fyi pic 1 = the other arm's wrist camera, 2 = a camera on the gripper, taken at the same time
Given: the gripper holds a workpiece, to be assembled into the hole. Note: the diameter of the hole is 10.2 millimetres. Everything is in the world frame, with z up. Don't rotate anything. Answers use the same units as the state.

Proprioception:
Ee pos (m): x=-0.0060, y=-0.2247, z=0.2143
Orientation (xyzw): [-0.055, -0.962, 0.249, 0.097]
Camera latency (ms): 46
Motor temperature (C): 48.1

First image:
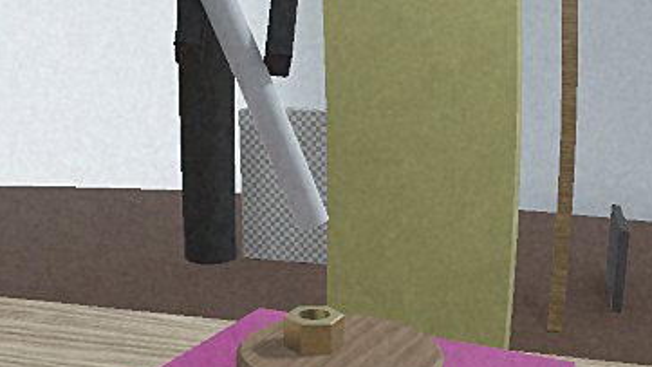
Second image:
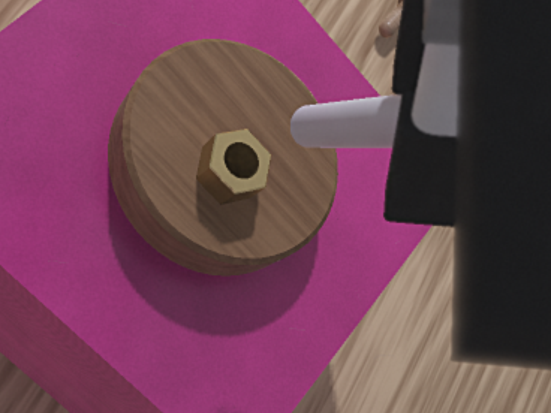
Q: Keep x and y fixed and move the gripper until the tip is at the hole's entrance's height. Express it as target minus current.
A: x=0.0000, y=0.0000, z=-0.0300
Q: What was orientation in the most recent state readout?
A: [-0.055, -0.962, 0.249, 0.097]
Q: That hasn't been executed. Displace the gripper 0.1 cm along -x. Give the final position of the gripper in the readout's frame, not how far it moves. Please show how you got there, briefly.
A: Now at x=-0.0060, y=-0.2247, z=0.2143
Move by x=-0.0010, y=0.0000, z=0.0000
x: -0.0060 - 0.0010 = -0.0070
y: -0.2247 + 0.0000 = -0.2247
z: 0.2143 + 0.0000 = 0.2143
Answer: x=-0.0070, y=-0.2247, z=0.2143
